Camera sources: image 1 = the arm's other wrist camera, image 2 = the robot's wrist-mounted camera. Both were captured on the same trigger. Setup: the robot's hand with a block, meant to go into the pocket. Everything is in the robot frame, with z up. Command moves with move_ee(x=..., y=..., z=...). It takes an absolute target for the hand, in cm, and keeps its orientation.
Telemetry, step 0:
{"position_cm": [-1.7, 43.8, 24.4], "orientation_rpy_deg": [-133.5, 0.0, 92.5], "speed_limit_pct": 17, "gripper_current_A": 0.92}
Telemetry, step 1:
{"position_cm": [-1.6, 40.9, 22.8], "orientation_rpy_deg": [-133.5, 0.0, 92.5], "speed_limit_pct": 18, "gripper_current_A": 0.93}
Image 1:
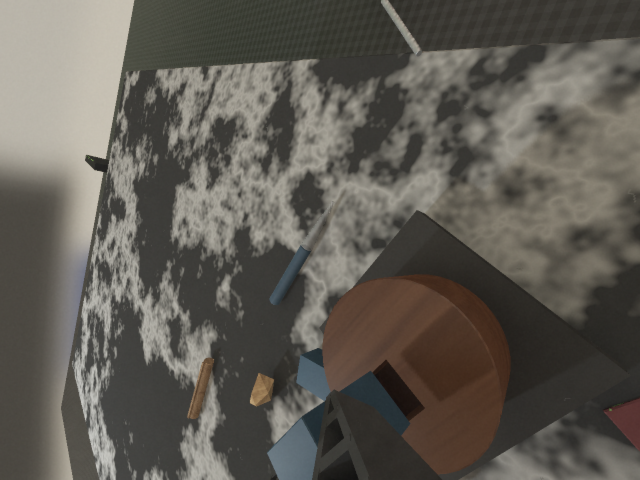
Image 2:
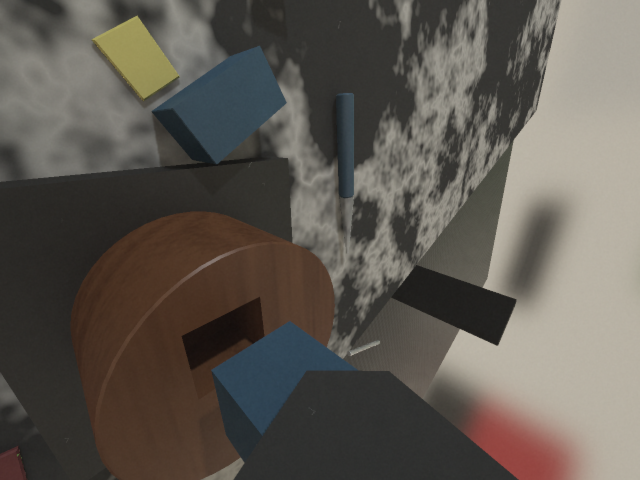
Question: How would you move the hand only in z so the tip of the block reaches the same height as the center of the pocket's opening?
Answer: move_ee(x=-1.6, y=40.9, z=21.4)
